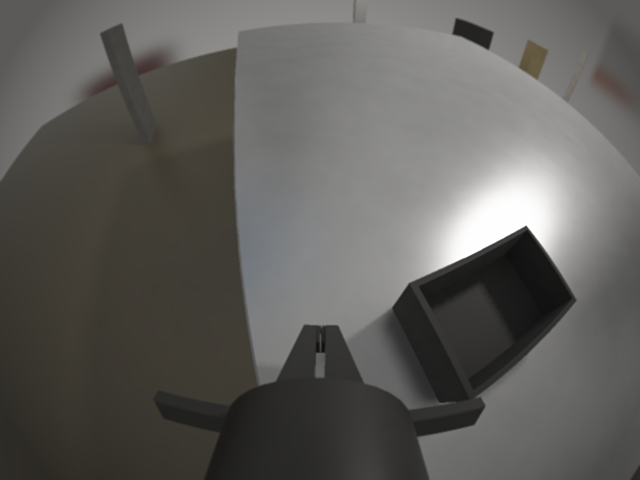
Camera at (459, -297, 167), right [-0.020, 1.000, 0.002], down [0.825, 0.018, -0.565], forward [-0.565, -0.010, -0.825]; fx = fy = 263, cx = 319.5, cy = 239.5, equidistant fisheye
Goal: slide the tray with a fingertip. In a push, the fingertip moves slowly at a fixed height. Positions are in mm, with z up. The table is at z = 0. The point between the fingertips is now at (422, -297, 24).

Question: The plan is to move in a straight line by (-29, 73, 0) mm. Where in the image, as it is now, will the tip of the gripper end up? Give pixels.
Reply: (436, 283)

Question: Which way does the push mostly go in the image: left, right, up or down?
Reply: right

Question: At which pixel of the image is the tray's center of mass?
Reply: (491, 309)

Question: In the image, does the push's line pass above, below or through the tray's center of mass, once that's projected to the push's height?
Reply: Above it

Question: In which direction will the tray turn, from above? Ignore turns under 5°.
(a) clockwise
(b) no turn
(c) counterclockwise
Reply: a
